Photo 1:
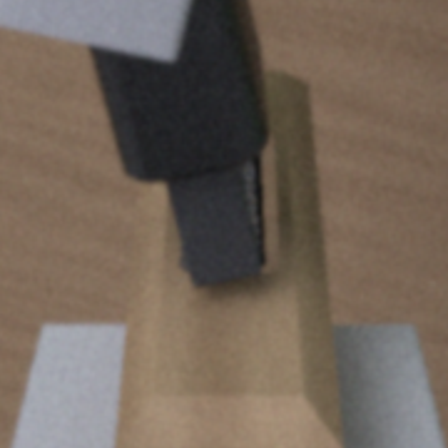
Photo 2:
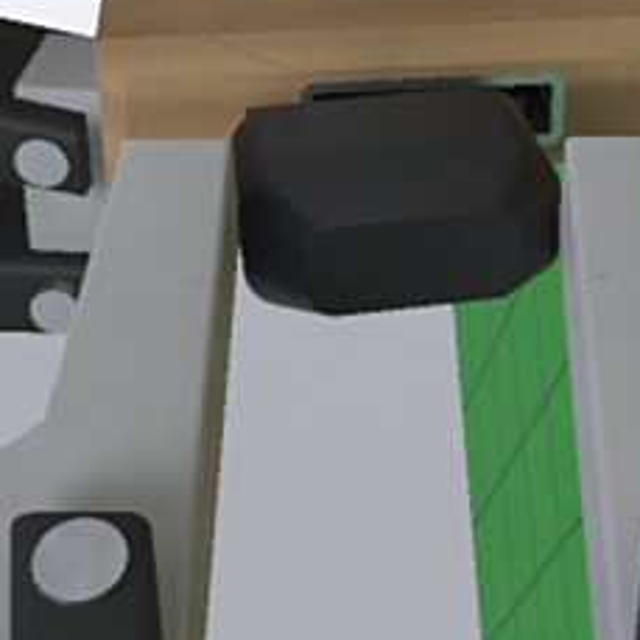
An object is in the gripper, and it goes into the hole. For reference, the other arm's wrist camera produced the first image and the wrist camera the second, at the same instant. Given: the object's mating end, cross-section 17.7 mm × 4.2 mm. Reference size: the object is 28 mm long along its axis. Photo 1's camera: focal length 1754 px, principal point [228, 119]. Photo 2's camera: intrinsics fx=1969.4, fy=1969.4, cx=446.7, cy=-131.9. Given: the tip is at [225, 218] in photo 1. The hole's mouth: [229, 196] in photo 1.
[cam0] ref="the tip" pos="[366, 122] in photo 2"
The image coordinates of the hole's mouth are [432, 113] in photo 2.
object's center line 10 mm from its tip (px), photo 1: [188, 76]
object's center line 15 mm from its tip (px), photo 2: [390, 192]
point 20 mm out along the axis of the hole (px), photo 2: [457, 271]
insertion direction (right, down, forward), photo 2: [-0.09, -0.41, 0.91]
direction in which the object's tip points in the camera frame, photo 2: [-0.15, -0.19, 0.97]
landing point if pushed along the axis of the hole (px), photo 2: [365, 113]
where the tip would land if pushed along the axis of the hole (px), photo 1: [225, 234]
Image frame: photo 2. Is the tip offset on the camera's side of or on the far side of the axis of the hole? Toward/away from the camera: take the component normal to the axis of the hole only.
camera's side
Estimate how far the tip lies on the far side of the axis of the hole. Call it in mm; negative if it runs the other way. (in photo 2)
-1
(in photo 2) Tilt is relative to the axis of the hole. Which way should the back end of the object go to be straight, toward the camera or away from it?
Away from the camera, by 13°.
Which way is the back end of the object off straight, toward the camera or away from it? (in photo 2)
Toward the camera, by 13°.
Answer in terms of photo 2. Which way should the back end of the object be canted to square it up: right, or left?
It should be canted left.
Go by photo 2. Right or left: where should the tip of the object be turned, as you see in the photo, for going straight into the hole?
right
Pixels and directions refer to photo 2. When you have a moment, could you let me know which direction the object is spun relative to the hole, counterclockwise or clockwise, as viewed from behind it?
Counterclockwise
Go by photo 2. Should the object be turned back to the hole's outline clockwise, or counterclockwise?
clockwise
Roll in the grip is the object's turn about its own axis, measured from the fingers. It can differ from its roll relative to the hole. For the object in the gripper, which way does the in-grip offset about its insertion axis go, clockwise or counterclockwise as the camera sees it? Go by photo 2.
counterclockwise
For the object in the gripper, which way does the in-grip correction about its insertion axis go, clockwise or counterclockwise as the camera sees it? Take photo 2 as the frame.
clockwise
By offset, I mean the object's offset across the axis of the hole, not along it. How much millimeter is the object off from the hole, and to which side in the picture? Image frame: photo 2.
5 mm to the left
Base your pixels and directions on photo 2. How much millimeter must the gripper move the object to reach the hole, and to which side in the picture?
5 mm to the right
